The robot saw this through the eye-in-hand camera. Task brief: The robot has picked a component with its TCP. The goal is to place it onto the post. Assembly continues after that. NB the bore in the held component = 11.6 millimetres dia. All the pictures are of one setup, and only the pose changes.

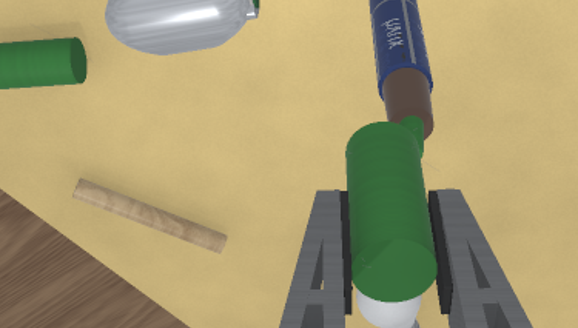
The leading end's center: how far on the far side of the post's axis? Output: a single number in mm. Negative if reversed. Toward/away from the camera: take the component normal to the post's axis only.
-4

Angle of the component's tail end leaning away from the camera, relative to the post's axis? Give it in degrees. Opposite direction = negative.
0

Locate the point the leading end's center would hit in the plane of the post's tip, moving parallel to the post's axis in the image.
(381, 143)

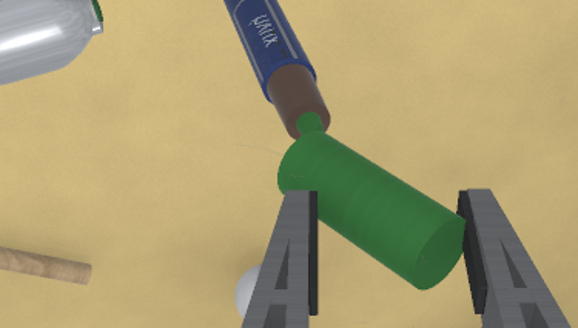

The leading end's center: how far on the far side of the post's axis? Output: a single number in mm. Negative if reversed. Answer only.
-2

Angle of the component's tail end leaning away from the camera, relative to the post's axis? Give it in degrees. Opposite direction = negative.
11

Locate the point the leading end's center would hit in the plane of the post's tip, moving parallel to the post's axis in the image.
(300, 154)

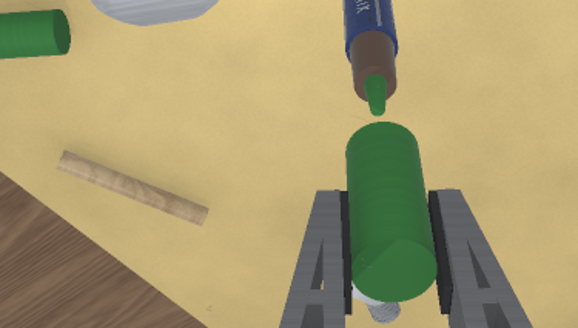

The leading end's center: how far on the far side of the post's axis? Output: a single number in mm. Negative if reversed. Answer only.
0

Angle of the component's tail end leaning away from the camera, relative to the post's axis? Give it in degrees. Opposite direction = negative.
0

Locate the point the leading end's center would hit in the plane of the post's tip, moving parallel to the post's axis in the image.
(377, 110)

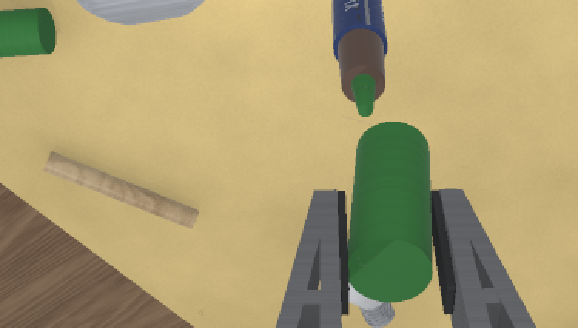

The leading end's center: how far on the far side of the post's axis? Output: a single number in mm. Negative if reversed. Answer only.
4

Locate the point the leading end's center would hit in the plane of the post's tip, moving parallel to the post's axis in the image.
(389, 123)

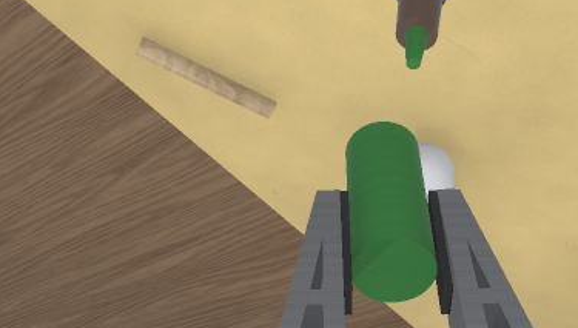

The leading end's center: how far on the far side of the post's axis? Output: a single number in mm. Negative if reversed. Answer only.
0

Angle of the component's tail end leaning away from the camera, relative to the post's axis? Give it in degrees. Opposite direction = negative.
-10

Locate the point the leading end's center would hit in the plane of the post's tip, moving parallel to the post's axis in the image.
(394, 61)

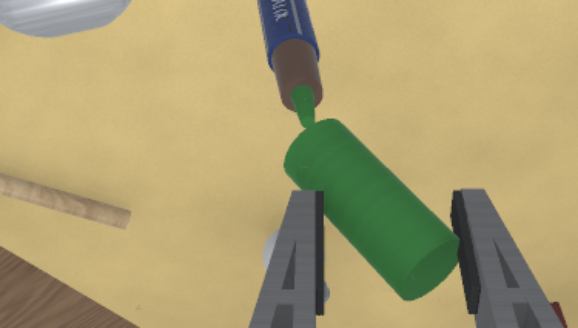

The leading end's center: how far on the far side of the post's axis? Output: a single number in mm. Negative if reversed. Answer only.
-7

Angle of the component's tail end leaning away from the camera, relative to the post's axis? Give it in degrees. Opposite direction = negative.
15

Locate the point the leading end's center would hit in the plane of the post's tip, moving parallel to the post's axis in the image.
(302, 95)
